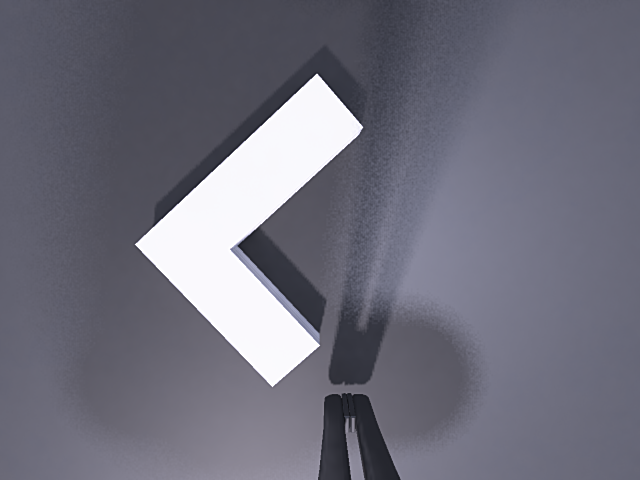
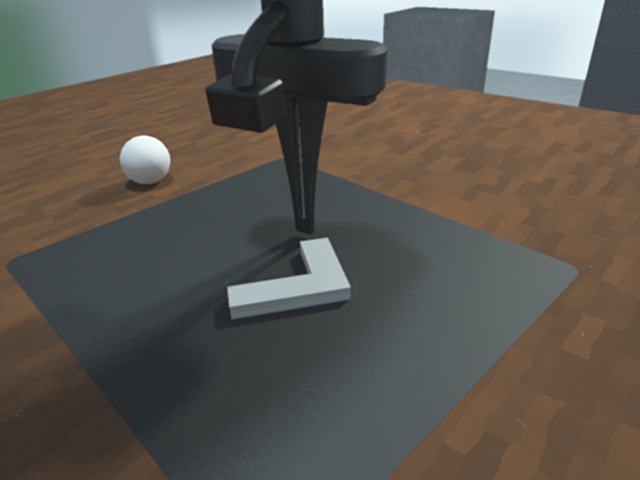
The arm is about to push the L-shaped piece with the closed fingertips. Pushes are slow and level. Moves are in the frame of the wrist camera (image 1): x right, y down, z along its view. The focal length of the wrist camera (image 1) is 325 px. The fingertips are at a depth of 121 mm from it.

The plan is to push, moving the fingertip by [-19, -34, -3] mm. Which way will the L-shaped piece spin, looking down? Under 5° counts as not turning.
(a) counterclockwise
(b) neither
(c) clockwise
b

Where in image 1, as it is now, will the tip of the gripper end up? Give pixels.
[294, 309]

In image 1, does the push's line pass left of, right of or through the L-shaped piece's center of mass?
Through it
